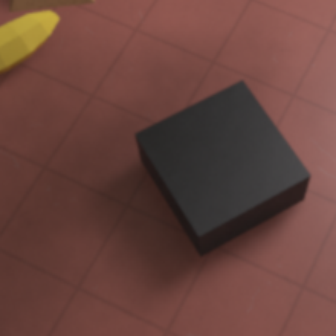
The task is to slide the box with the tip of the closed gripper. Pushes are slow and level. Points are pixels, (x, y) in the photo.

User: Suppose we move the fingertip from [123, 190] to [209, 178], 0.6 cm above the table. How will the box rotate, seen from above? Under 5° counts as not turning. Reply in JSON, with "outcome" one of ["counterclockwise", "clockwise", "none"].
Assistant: {"outcome": "none"}
